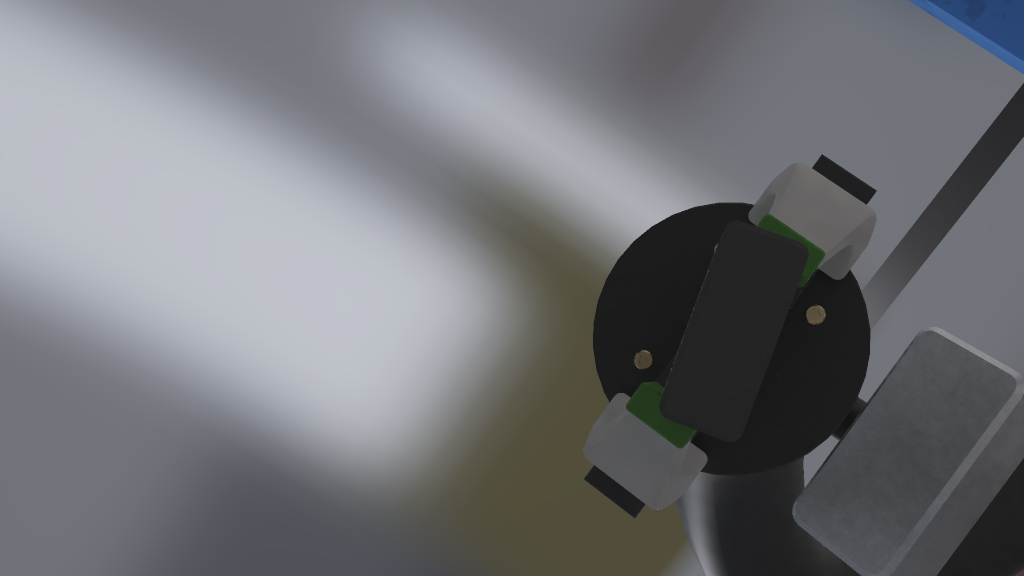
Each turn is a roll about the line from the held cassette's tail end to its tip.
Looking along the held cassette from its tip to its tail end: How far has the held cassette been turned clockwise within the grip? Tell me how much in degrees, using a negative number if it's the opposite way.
-16
